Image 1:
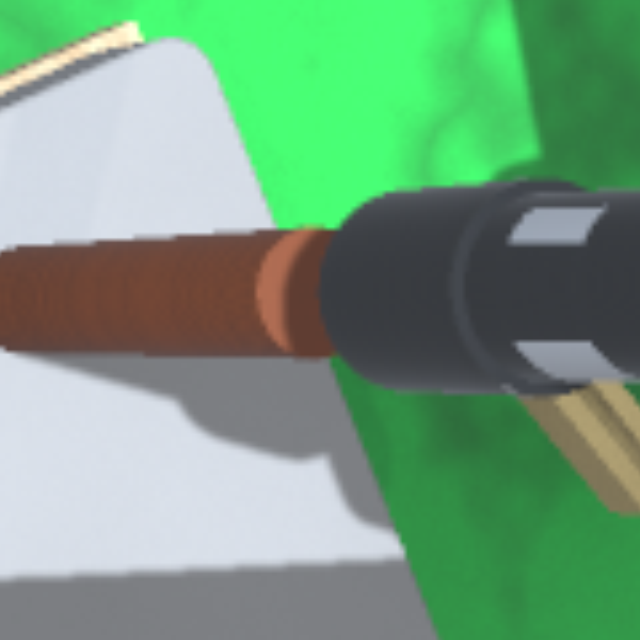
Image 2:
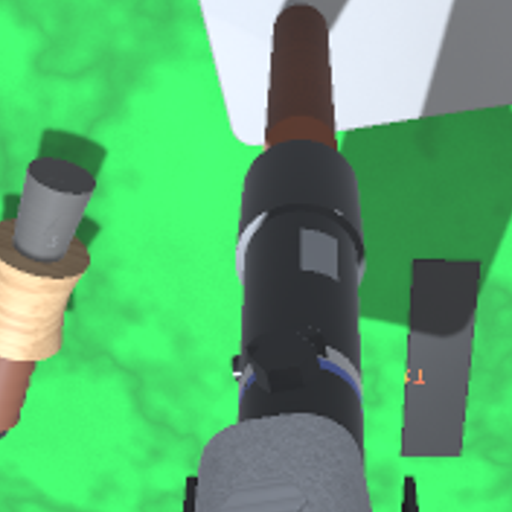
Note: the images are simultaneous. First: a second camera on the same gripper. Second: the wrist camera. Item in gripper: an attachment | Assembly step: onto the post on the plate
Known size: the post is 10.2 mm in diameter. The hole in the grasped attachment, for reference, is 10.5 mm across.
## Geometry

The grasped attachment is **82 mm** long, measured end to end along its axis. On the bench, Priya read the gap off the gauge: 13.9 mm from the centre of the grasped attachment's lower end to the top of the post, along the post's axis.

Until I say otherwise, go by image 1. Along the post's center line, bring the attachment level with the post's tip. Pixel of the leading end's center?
[316, 293]
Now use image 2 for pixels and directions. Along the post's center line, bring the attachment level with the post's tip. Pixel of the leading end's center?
[300, 149]
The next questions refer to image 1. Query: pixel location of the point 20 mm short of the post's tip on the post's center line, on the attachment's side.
[449, 289]
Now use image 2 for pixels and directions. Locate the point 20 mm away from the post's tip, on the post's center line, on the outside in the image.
[300, 212]
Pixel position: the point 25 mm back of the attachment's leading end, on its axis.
[300, 288]
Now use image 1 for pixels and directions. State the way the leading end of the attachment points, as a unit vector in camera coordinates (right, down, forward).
[-0.36, 0.00, 0.93]
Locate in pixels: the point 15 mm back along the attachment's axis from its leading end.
[516, 288]
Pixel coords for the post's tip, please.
[316, 293]
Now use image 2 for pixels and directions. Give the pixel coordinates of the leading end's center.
[300, 191]
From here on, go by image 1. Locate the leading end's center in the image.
[406, 290]
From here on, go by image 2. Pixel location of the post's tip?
[300, 149]
